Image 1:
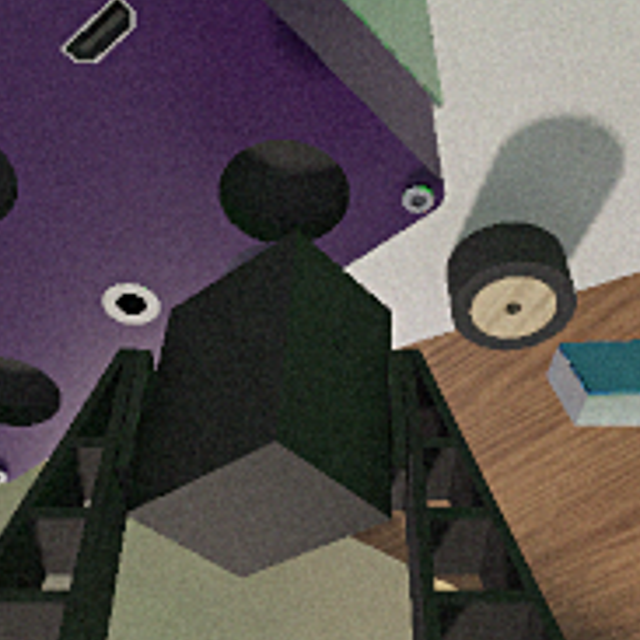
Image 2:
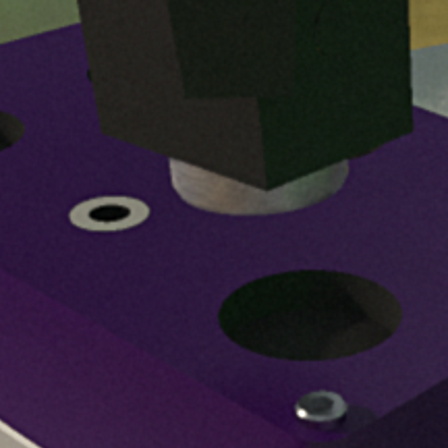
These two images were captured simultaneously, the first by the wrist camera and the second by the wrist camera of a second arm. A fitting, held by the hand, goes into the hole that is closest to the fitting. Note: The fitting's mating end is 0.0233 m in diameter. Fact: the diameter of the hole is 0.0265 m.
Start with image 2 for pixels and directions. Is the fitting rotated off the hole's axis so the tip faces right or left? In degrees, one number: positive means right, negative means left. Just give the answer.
2

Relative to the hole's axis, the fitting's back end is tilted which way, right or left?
Left

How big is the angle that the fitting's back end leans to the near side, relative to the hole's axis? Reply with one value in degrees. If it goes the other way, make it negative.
-3

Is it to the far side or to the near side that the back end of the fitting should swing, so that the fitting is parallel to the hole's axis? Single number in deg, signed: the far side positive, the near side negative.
-3

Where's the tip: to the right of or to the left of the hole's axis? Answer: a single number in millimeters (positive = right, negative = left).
-5.7
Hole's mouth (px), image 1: (284, 195)
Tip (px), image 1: (282, 284)
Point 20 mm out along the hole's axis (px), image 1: (280, 261)
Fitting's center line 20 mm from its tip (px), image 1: (273, 366)
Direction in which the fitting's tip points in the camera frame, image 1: [0.05, -0.72, 0.69]
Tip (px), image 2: (261, 181)
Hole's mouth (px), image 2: (310, 312)
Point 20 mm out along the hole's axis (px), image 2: (304, 180)
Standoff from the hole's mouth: 20.2 mm
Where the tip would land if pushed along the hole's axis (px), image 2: (270, 315)
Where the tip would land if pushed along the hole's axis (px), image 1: (286, 217)

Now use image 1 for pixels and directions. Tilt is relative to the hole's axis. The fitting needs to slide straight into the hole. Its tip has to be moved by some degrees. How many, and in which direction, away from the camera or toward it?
3 degrees, away from the camera.

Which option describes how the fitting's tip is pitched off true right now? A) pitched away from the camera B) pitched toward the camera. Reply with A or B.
B
